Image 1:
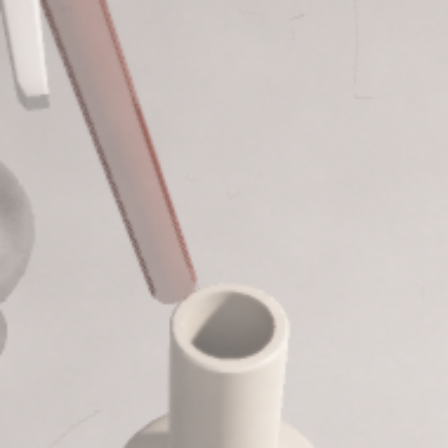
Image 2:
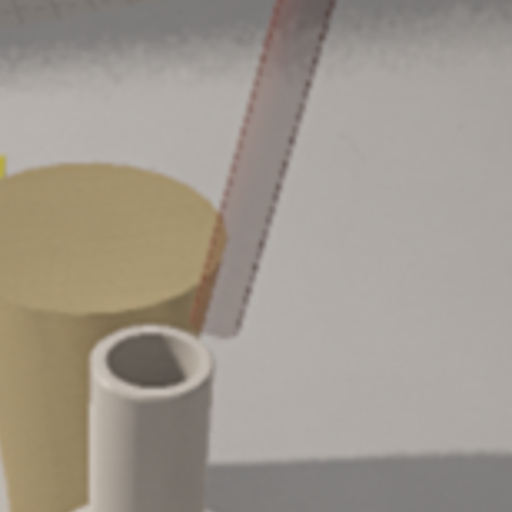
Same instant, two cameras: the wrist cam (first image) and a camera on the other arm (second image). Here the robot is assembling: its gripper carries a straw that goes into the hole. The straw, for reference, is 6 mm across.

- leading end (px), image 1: (172, 283)
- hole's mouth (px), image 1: (229, 325)
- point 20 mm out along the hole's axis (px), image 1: (235, 210)
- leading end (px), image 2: (214, 325)
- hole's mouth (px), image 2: (152, 360)
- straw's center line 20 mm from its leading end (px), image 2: (259, 165)
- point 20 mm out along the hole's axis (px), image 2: (157, 216)
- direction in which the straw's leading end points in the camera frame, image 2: [-0.18, 0.86, 0.48]
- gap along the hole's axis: 6.3 mm
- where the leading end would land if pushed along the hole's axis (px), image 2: (211, 369)
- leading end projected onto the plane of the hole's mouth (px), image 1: (172, 317)
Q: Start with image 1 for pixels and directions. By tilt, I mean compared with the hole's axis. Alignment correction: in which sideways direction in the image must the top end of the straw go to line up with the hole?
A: Right
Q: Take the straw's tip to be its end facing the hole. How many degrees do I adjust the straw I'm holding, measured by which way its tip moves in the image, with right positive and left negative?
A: -11°
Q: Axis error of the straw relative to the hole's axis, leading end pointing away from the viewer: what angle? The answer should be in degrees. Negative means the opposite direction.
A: 10
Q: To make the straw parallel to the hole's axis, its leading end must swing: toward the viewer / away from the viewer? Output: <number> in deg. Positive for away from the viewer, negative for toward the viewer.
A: -10
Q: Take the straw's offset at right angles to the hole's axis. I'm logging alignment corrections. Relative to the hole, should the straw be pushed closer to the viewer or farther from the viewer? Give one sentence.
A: It should be pushed closer to the viewer.
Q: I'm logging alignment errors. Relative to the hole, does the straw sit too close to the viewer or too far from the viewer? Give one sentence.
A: It sits too far from the viewer.
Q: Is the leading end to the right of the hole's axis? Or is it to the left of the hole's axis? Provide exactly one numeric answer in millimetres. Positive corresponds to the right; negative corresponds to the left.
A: -7.0
